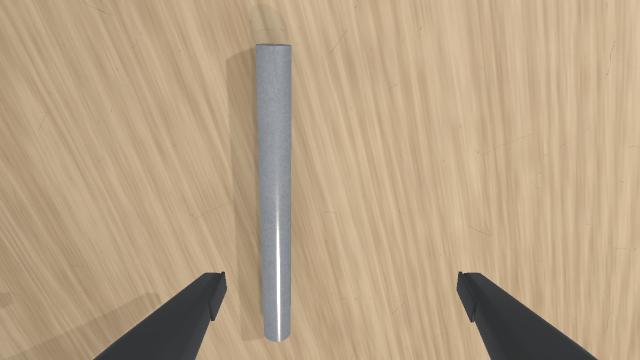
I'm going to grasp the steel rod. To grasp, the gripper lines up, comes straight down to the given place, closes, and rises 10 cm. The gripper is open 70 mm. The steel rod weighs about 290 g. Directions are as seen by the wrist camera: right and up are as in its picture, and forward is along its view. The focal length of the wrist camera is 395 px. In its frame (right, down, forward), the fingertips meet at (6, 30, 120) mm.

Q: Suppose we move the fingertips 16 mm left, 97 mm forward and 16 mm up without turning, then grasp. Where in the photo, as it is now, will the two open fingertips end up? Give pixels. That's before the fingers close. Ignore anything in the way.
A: (238, 206) and (365, 205)

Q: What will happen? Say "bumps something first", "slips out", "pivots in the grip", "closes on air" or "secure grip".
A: secure grip

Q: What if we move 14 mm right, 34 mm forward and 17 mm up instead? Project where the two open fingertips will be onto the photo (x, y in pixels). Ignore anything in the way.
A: (282, 215) and (463, 214)

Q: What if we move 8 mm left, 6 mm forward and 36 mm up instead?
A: (206, 163) and (425, 160)

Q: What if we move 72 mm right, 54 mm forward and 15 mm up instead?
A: (416, 214) and (578, 213)

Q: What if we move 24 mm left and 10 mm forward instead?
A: (161, 272) and (371, 272)
